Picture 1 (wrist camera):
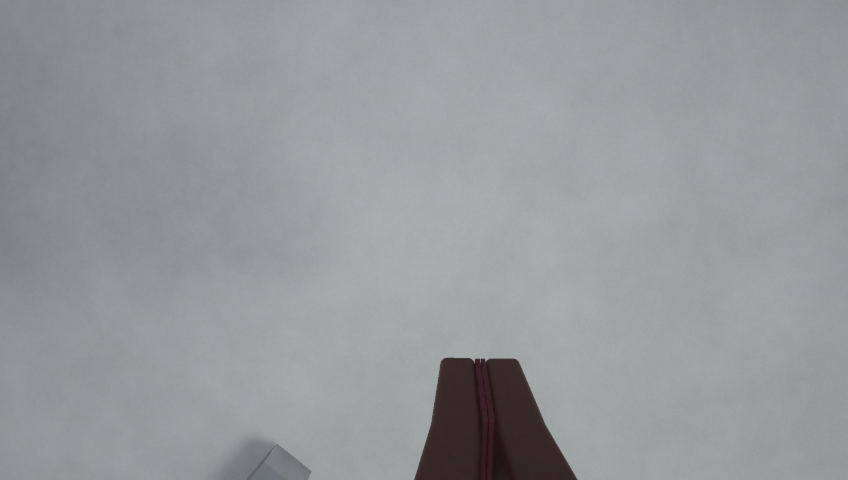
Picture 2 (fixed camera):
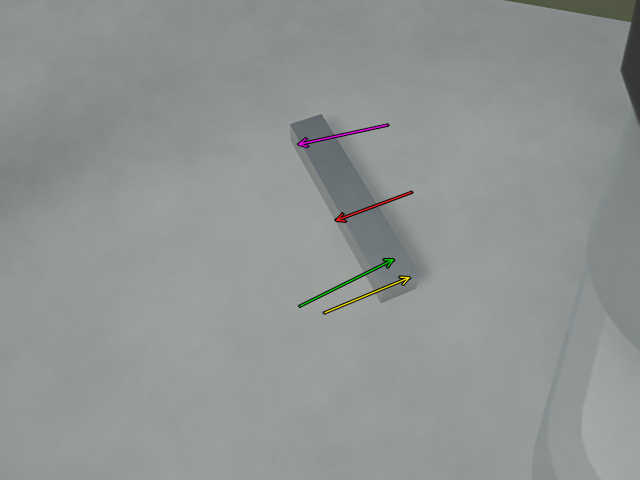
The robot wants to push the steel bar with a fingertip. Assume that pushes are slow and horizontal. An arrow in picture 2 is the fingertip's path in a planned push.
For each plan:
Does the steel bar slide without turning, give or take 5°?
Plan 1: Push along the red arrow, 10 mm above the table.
No
